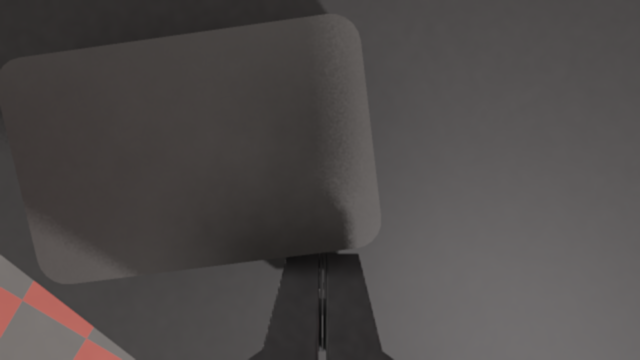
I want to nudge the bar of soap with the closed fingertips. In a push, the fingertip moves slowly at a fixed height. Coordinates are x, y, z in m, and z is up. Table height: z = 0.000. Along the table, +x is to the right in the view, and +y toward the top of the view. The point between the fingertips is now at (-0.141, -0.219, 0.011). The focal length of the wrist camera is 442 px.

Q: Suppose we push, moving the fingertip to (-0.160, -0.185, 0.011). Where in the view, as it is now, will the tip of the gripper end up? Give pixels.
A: (257, 165)

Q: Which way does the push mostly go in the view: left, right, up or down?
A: up

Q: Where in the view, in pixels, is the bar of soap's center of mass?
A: (206, 151)

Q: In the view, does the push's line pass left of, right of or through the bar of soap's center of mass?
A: Right of it

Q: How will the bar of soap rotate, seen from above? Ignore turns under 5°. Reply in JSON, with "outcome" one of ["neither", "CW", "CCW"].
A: {"outcome": "CCW"}
